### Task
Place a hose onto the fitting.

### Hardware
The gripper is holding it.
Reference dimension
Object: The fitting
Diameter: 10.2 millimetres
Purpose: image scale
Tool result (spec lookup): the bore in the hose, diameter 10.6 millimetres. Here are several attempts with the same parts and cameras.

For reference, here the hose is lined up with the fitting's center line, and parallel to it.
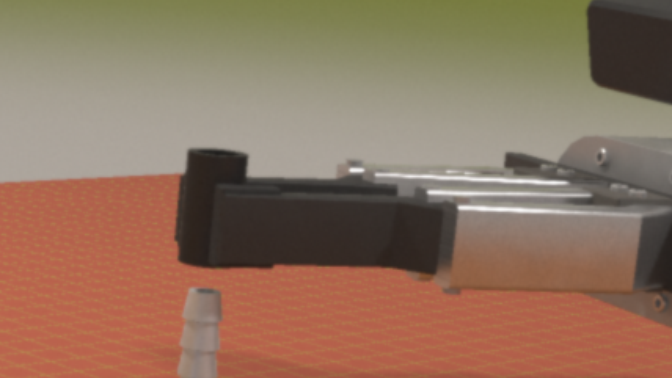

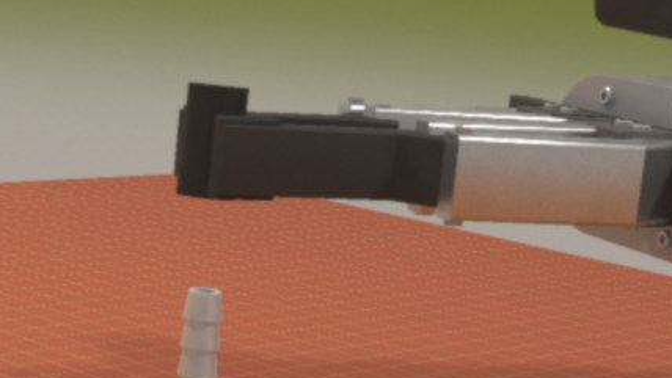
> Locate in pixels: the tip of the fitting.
(205, 290)
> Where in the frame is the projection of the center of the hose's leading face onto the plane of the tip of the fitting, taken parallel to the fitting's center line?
(197, 290)

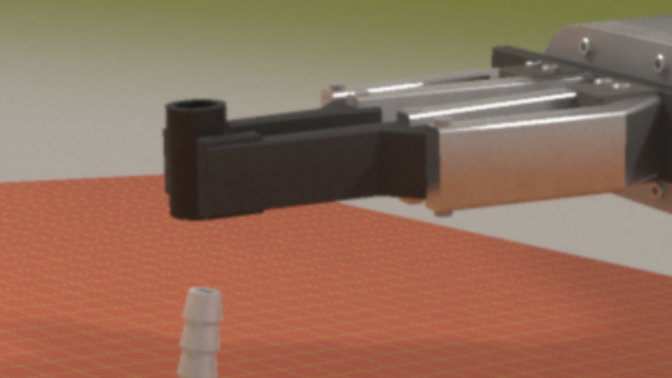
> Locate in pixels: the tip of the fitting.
(205, 290)
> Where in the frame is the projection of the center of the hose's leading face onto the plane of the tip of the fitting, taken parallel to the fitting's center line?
(192, 285)

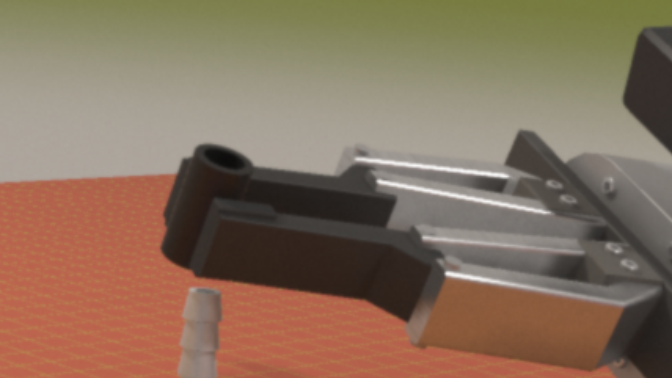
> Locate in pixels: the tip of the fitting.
(205, 290)
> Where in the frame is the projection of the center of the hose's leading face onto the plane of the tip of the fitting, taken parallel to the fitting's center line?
(185, 291)

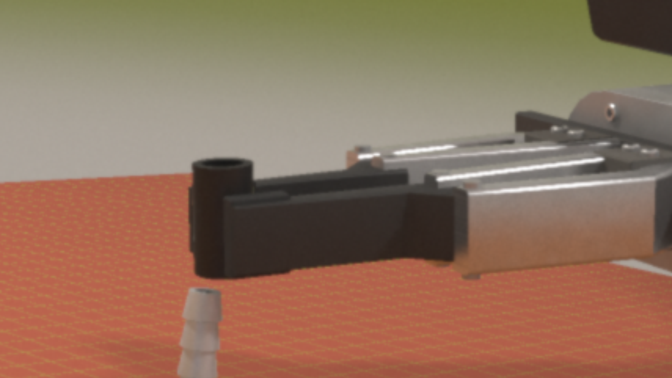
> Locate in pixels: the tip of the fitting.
(205, 290)
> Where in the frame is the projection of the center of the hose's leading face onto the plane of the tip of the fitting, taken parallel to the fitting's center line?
(222, 293)

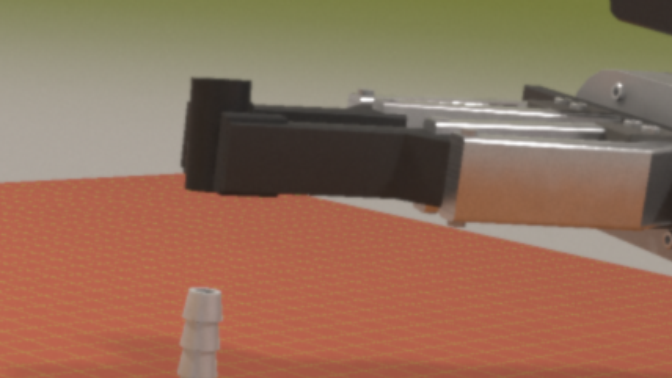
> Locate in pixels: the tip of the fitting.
(205, 290)
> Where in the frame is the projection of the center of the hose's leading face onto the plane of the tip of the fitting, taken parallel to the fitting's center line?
(205, 288)

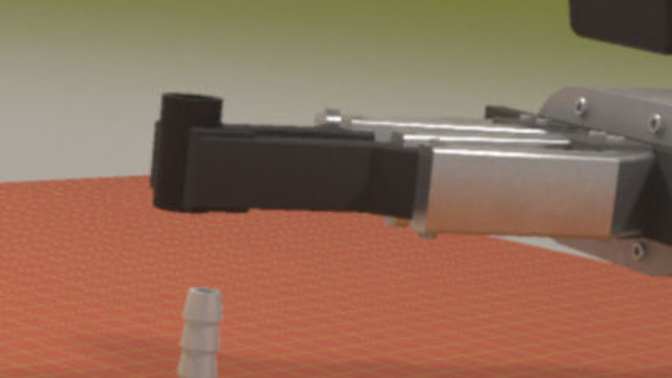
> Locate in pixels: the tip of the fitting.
(205, 290)
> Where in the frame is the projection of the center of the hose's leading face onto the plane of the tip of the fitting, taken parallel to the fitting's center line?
(175, 289)

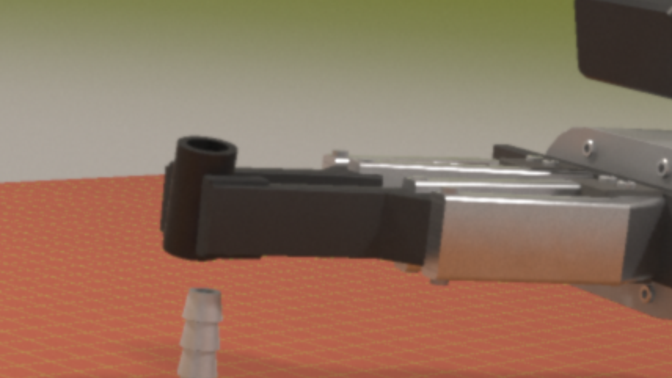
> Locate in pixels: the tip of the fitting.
(205, 290)
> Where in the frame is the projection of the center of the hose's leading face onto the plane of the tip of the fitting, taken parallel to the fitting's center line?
(188, 287)
